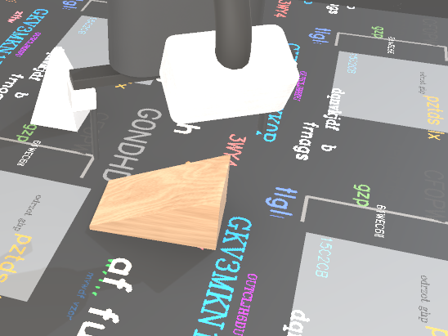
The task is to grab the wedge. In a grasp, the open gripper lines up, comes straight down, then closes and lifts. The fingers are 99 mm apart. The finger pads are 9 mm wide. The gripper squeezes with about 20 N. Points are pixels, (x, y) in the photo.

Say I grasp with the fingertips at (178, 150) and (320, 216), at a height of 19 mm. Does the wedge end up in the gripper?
No.
